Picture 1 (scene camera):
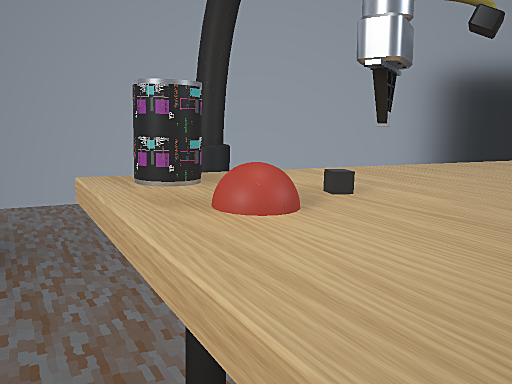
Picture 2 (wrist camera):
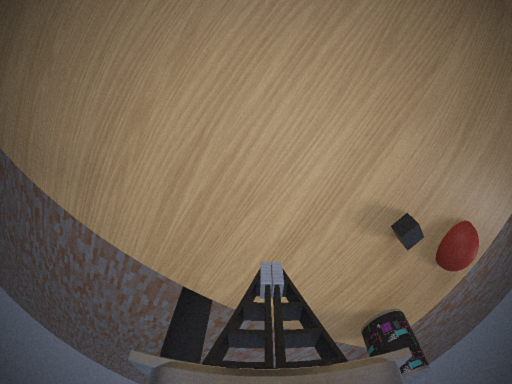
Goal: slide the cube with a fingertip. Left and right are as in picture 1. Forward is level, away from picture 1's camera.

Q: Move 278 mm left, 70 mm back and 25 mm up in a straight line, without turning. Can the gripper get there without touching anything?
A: No
